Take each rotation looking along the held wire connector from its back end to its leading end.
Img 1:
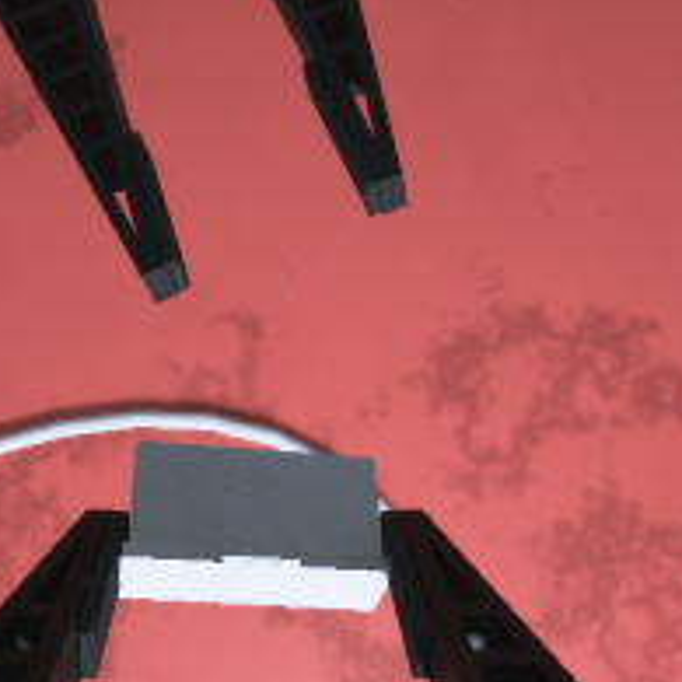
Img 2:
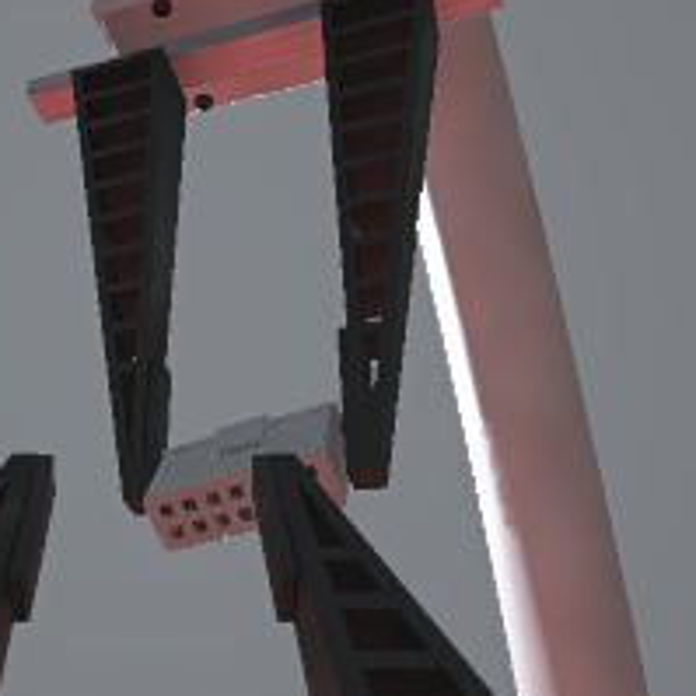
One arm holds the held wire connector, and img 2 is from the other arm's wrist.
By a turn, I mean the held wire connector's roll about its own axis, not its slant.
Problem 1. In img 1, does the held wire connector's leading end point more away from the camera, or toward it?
Away
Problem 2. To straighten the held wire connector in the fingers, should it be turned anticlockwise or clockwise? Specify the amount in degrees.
Anticlockwise, 9°
